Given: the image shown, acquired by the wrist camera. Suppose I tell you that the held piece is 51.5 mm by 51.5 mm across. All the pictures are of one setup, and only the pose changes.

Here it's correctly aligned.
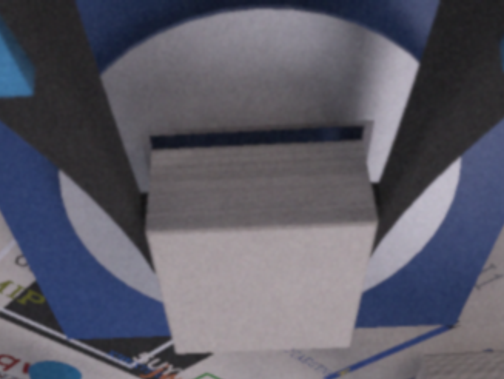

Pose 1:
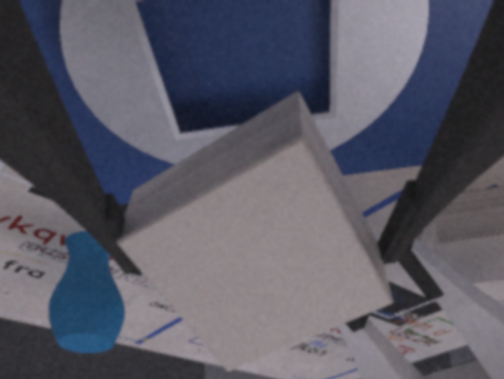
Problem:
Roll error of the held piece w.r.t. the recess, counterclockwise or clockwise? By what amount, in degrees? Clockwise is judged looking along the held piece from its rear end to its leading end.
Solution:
23° counterclockwise
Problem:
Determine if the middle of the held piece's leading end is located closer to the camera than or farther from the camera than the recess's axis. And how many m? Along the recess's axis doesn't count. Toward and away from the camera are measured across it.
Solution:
0.0033 m farther
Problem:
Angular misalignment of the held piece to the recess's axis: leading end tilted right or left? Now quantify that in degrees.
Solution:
3° right
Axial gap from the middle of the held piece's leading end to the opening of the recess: 0.0523 m

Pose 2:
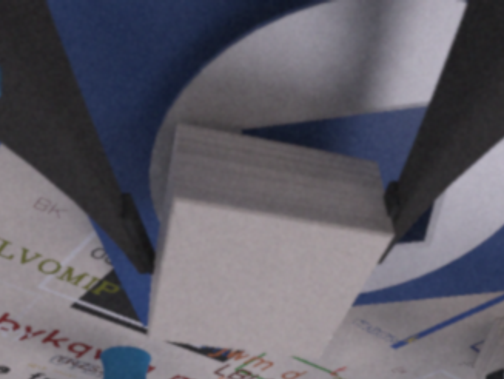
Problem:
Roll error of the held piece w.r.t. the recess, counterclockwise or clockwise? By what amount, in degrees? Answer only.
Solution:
20° clockwise
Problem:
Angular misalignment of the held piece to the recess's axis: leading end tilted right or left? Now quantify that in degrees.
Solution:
0°
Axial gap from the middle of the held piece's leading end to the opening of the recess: 0.0046 m

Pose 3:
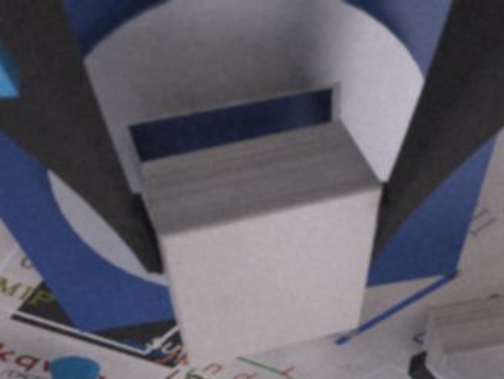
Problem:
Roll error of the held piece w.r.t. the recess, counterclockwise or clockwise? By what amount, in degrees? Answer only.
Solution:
5° clockwise
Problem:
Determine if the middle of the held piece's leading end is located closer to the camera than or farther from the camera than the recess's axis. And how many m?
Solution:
0.0001 m farther
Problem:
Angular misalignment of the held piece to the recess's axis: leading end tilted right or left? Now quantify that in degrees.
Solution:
10° left
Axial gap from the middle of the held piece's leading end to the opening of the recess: 0.0132 m

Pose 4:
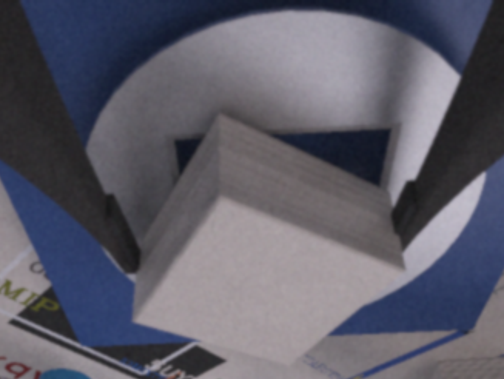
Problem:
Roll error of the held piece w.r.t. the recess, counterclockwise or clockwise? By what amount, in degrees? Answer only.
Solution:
31° clockwise
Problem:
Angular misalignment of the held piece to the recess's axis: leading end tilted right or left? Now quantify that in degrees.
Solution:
0°
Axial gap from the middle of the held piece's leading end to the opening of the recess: 0.0005 m
